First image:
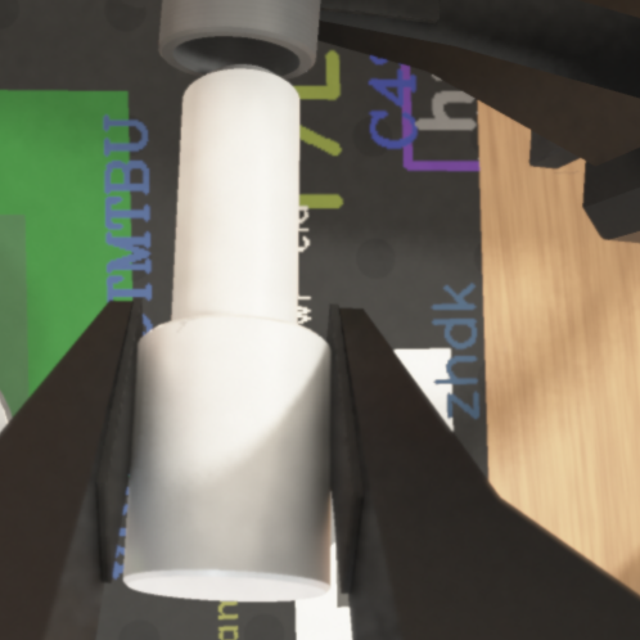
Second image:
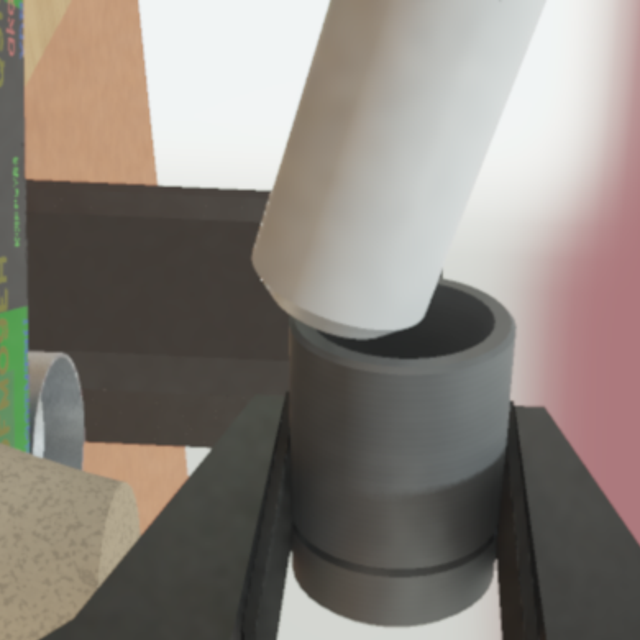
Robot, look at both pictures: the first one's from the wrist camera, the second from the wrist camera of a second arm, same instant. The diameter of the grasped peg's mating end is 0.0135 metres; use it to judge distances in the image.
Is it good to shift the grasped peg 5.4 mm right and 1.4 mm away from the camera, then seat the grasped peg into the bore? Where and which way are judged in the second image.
Not yet. Swing the grasped peg's back end 17 degrees left, pivoting on its tip. Then make that move, and slide it straight in.
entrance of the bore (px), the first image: (236, 59)
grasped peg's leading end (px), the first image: (241, 88)
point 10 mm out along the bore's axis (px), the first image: (228, 148)
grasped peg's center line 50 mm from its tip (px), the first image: (228, 516)
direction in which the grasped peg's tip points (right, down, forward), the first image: [0.04, -0.95, 0.32]
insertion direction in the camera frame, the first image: [0.09, -1.00, 0.03]
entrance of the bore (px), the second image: (402, 317)
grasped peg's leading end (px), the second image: (331, 304)
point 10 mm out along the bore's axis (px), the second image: (407, 190)
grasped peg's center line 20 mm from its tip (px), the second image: (421, 46)
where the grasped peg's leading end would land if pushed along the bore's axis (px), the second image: (331, 323)
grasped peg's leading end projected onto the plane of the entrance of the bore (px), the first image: (242, 75)
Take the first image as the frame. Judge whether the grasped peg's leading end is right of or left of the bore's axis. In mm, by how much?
right, 0.9 mm
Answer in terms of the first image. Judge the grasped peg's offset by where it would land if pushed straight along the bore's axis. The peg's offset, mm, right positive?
0.9 mm
